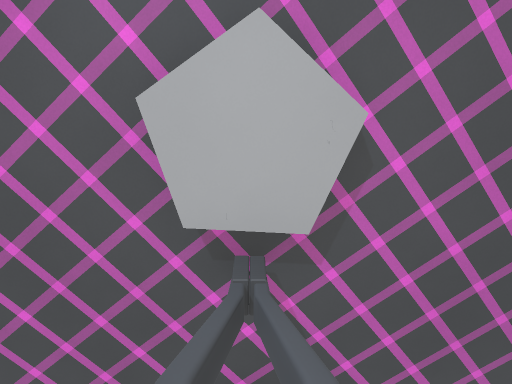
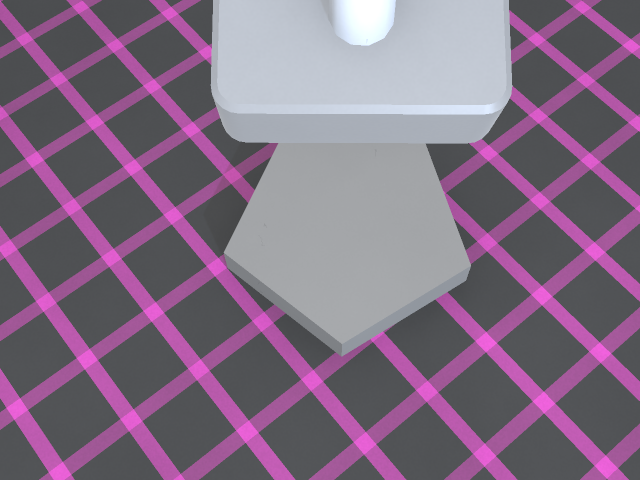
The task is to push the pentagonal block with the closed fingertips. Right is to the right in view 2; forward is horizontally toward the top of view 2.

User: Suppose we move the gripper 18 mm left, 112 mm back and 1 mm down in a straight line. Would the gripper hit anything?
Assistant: Yes
